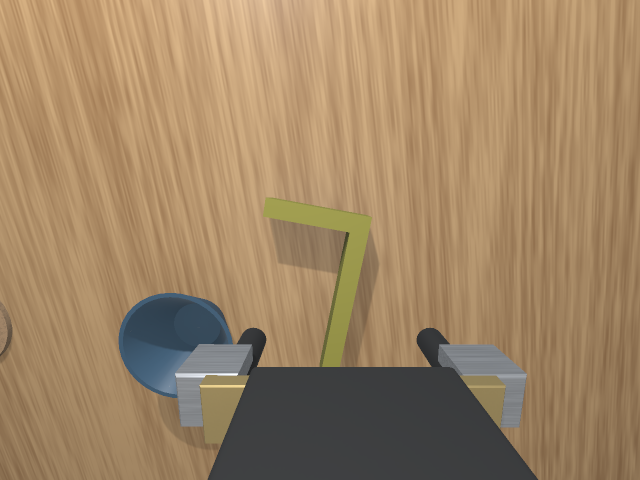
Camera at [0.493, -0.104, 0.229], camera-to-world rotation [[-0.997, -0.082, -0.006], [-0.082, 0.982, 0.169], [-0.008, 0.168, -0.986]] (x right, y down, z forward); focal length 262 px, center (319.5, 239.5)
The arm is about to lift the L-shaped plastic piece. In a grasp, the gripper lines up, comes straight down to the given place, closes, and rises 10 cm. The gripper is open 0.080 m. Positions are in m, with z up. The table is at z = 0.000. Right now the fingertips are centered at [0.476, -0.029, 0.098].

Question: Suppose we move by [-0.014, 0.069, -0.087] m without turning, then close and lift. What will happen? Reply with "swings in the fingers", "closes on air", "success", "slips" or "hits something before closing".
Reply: success

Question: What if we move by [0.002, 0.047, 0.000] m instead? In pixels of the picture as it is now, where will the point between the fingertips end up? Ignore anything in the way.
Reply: [328, 413]

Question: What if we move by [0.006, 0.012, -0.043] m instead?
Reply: [327, 319]

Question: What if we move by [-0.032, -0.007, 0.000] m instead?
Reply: [402, 330]

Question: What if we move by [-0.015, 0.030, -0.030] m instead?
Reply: [356, 356]

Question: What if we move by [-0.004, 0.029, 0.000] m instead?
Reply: [343, 385]

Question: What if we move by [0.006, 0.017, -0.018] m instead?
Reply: [326, 346]

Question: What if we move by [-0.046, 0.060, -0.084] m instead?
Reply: [378, 353]

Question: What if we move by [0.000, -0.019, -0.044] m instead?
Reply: [339, 278]
